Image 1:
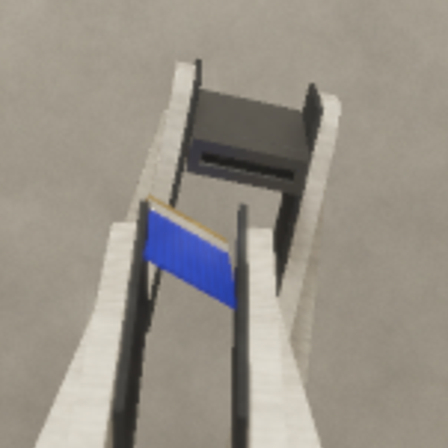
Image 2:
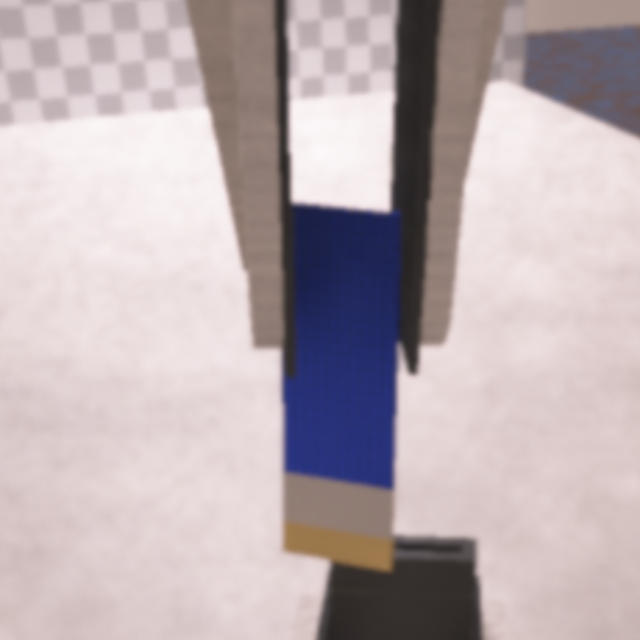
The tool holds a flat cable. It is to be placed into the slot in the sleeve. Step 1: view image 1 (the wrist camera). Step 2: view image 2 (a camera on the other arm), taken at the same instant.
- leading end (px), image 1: (186, 218)
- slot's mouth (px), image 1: (248, 167)
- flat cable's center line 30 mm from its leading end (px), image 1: (188, 263)
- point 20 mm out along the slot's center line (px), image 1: (250, 212)
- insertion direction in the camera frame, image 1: [-0.03, -0.41, 0.91]
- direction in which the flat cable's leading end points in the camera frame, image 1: [-0.07, -0.26, 0.96]
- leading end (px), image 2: (337, 560)
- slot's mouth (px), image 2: (404, 546)
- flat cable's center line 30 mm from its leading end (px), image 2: (339, 304)
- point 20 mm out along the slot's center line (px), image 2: (408, 400)
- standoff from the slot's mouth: 3 mm
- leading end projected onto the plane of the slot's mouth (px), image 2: (337, 582)
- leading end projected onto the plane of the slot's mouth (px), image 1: (187, 211)
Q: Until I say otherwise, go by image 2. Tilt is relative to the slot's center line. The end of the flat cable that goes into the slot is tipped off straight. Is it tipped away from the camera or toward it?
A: toward
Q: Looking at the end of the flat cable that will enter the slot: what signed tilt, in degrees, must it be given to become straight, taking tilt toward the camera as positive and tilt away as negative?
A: -9°
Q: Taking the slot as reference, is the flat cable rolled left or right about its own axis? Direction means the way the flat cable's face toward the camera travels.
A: left
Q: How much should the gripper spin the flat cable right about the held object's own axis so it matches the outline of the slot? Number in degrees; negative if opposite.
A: 19
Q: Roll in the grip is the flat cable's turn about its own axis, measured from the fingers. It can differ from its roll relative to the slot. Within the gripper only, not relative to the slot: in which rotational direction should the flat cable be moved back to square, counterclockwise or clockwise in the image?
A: Counterclockwise
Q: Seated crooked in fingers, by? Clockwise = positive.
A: +28°
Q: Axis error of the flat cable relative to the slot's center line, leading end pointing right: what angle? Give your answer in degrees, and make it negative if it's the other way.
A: -1
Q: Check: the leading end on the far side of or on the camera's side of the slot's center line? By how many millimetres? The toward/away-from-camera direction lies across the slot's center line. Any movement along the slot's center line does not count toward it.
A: camera's side, 9 mm
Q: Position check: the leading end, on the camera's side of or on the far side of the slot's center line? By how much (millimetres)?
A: camera's side, 9 mm
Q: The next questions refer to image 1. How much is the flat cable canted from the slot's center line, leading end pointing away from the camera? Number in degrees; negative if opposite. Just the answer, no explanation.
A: 9
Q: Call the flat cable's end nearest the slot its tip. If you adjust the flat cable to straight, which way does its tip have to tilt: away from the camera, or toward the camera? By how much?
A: Toward the camera, 9 degrees
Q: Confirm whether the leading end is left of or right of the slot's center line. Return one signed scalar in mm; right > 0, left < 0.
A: -9
